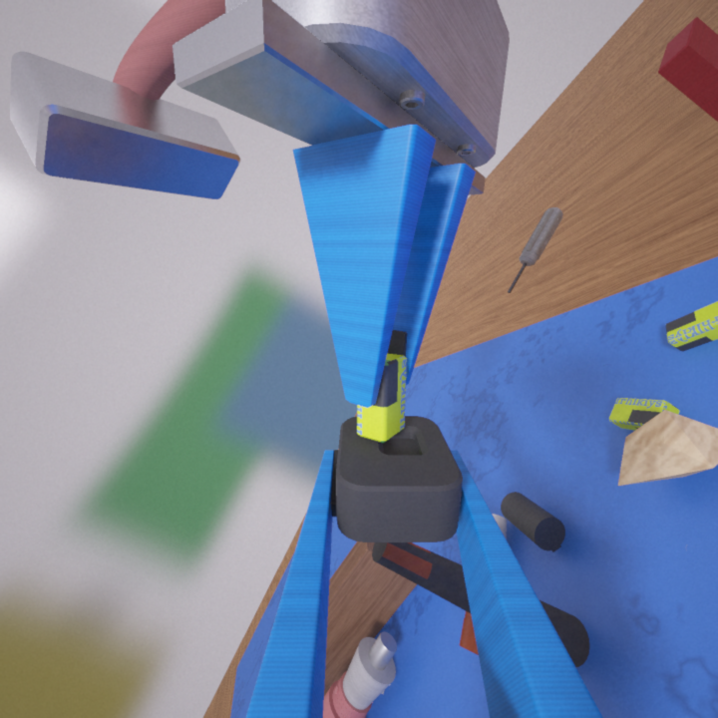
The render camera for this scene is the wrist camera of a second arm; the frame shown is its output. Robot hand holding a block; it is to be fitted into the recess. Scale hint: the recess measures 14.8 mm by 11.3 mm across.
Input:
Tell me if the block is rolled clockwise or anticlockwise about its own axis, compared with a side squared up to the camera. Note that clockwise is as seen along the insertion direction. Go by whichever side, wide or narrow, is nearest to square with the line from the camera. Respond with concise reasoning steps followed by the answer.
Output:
Across its tip, its midline runs from [369, 429] to [393, 435]
Square to the camera, that would run from [367, 431] to [395, 432]
So it's rolled about 30° clockwise
So: Clockwise
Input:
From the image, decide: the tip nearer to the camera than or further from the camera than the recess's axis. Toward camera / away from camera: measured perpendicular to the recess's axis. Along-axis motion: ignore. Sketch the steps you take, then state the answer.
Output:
Tip at [381, 432], recess at [401, 439]
Gap along the axis ≈ 0.7 mm
Pushed straight in, it lands at [381, 434]
Its miss has a component of 4.1 px further from the camera
Scale that way ≈ 1.56 px/mm
Offset = 4.1 / 1.56 = 2.6 mm
So: Further
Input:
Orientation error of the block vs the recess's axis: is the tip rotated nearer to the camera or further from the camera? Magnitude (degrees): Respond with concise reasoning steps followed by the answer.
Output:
If it were straight, the block would be seen about 62° from end-on
It's seen about 67° from end-on
Its back end leans 67 - 62 = 5° further from the camera, so its tip points nearer to the camera
So: 5° nearer
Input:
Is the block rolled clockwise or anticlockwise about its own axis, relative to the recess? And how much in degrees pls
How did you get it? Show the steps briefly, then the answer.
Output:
Across its tip, its midline runs from [369, 429] to [393, 435]
Matched to the recess, that would run from [367, 432] to [395, 432]
So it's rolled about 35° clockwise
So: 35° clockwise
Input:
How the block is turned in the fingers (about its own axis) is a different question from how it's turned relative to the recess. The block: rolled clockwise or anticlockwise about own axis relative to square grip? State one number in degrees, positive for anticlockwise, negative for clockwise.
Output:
0
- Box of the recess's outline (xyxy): [381, 428, 423, 452]
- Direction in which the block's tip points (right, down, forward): [0.00, 0.98, 0.20]
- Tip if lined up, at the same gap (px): [401, 437]
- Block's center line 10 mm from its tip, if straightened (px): [382, 402]
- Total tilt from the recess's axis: 4°
